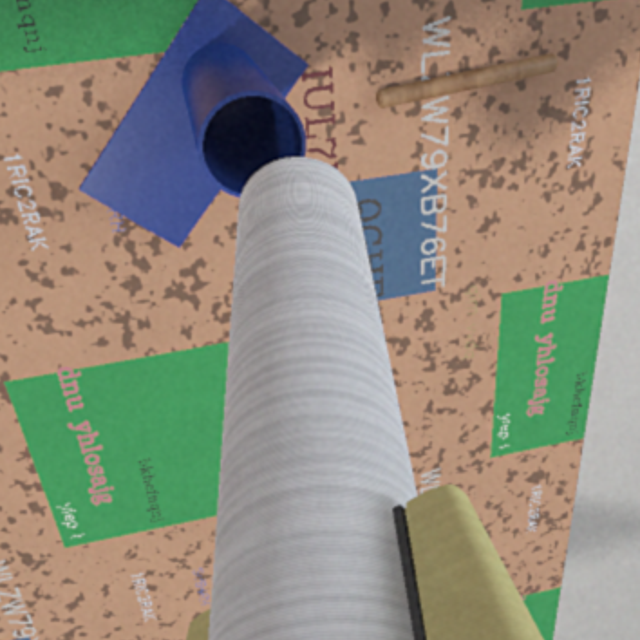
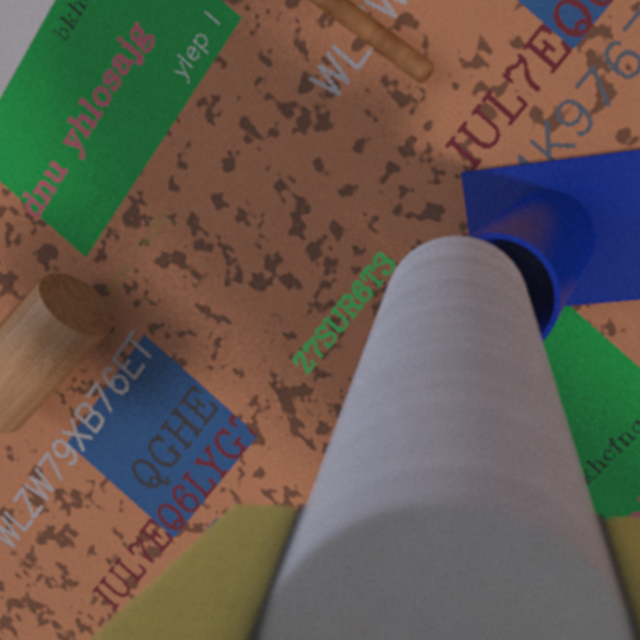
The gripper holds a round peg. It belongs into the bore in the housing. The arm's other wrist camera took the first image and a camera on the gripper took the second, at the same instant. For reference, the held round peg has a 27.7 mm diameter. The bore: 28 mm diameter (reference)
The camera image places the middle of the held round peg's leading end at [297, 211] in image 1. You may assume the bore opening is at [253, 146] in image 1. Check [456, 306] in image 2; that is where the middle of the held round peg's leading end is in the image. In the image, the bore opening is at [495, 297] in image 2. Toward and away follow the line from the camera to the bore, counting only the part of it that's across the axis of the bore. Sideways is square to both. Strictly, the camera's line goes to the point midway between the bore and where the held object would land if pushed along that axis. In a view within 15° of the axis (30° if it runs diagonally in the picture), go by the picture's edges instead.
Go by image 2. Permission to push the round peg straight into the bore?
Not yet. Tilt the round peg's tail end 13° to the left, pivoting on its leading end. Move the round peg 6.9 mm toward the bottom of the picture. Then guide it straight in.
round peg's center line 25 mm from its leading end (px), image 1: [302, 272]
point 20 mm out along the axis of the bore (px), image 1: [263, 168]
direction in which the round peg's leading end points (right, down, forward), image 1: [-0.04, -0.61, 0.79]
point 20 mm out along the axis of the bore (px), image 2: [478, 317]
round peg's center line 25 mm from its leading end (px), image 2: [455, 341]
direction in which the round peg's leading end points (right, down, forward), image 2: [0.03, -0.27, 0.96]
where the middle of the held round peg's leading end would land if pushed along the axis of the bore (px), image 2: [495, 268]
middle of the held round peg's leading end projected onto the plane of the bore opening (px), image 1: [271, 162]
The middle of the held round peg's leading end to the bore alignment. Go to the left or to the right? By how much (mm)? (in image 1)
2.4 mm left
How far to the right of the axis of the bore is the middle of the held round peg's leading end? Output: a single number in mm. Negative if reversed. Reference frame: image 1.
2.4
